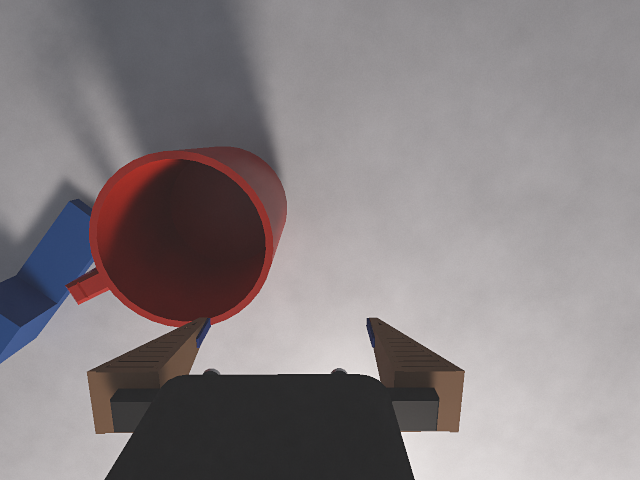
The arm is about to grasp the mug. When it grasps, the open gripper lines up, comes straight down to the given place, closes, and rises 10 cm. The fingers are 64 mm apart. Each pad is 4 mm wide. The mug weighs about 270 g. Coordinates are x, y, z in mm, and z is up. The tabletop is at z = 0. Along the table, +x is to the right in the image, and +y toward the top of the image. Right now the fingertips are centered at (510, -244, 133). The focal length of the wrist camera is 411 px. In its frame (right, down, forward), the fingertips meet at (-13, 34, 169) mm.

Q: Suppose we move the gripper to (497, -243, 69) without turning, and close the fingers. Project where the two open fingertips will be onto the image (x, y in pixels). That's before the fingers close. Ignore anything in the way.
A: (215, 269) and (329, 270)

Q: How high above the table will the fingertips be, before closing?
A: 69 mm

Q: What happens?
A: It's held firmly, and lifts cleanly.

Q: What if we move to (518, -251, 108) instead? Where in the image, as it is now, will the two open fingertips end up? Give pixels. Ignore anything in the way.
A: (241, 311) and (376, 312)

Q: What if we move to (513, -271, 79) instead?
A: (243, 325) and (359, 325)

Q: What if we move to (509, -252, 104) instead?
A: (224, 309) and (356, 310)

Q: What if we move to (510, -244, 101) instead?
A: (226, 293) and (358, 293)
